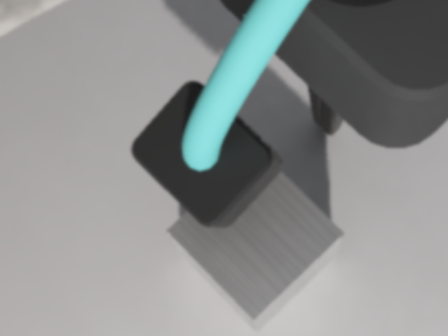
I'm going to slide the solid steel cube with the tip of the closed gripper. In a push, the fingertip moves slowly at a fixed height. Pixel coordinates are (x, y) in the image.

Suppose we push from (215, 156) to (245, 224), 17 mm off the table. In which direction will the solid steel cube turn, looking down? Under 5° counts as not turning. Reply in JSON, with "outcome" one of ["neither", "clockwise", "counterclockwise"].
{"outcome": "neither"}
